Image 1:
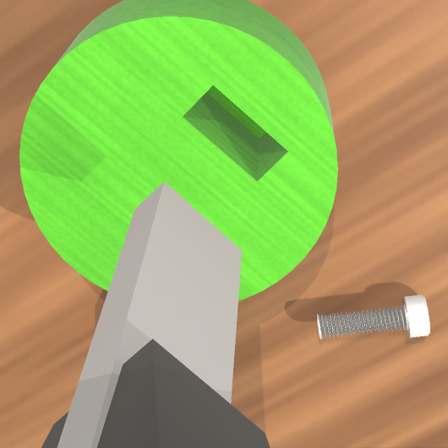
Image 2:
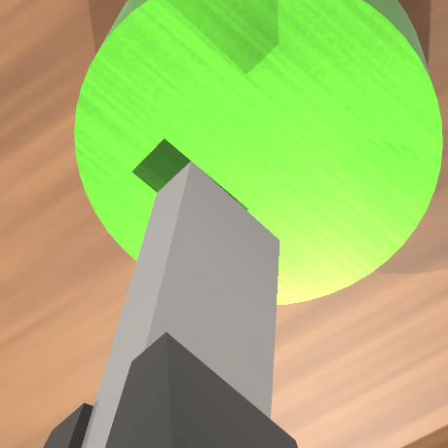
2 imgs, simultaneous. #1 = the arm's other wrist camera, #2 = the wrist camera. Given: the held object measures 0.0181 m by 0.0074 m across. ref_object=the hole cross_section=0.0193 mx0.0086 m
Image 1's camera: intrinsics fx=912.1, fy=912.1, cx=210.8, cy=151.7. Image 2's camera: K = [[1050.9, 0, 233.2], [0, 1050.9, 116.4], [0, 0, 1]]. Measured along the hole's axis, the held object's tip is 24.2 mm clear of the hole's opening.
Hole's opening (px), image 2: (190, 190)
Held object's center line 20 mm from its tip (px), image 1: (176, 292)
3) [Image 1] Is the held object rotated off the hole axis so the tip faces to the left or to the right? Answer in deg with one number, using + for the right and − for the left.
0.0
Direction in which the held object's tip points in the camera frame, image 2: [0.07, -0.38, 0.92]
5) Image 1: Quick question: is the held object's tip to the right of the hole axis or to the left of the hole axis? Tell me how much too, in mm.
5.6 mm left
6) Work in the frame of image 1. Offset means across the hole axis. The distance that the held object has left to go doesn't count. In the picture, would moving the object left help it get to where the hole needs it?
No
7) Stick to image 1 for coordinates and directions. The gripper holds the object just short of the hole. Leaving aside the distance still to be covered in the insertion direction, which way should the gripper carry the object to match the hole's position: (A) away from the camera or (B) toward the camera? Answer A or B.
B
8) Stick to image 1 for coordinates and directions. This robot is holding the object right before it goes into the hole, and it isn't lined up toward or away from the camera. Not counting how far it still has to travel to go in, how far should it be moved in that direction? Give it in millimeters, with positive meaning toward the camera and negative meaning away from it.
+8.9 mm
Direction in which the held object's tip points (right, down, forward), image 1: [0.07, -0.38, 0.92]
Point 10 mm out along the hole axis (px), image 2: (184, 218)
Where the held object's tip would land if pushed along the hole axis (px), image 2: (230, 148)
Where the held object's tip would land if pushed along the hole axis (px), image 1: (199, 172)
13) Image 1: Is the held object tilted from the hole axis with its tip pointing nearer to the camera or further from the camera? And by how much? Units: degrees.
0.0°
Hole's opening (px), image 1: (235, 134)
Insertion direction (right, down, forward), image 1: [0.07, -0.38, 0.92]
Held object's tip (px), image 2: (218, 216)
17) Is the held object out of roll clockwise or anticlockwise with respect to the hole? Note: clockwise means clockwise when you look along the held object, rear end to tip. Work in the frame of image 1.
Clockwise
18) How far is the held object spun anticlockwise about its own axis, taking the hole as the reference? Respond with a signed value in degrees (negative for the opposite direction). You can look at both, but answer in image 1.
-1.9
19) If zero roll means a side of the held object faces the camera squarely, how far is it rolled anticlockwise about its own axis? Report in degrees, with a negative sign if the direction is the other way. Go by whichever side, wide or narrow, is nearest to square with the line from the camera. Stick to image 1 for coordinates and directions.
-33.7
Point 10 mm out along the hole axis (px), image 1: (233, 154)
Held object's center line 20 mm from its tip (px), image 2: (206, 289)
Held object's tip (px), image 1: (188, 230)
